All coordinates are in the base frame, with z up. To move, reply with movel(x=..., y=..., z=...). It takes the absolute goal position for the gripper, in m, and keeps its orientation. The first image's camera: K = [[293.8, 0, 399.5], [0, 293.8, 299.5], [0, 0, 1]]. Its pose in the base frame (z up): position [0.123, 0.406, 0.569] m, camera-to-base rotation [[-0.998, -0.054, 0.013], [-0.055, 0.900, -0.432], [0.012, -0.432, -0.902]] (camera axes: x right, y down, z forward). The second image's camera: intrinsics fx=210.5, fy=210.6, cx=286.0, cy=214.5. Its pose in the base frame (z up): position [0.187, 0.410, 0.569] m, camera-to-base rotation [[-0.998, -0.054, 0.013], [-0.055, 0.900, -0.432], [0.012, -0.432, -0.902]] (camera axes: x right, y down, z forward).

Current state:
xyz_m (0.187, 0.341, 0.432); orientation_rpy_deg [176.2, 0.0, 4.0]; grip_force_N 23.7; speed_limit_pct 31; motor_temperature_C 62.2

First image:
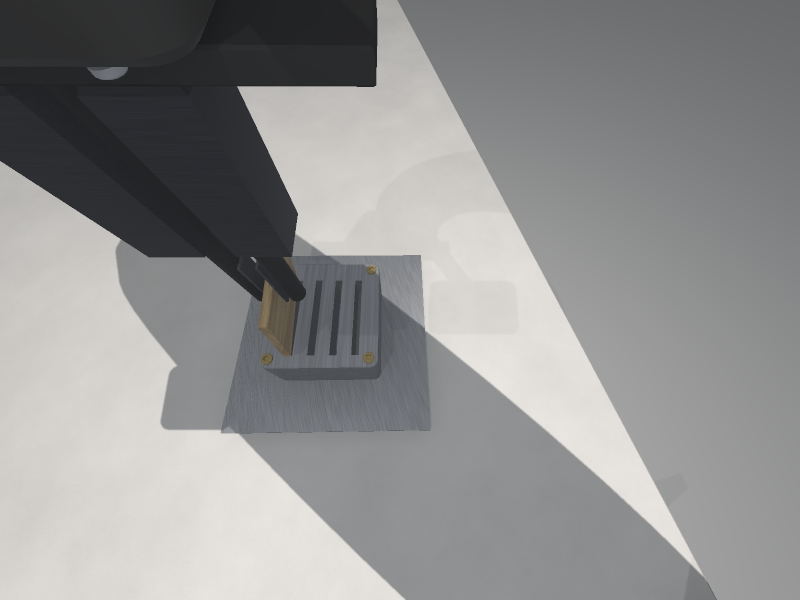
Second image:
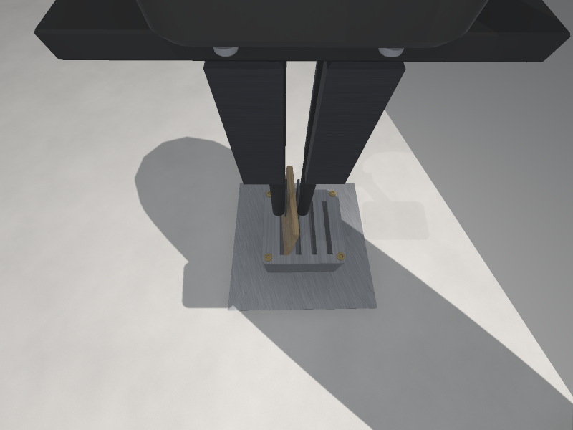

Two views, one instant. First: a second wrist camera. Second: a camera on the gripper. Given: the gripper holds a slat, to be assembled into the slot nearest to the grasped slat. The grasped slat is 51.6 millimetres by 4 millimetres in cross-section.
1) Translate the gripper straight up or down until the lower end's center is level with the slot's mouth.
movel(x=0.187, y=0.341, z=0.422)
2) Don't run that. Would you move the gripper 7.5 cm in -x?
movel(x=0.112, y=0.341, z=0.432)
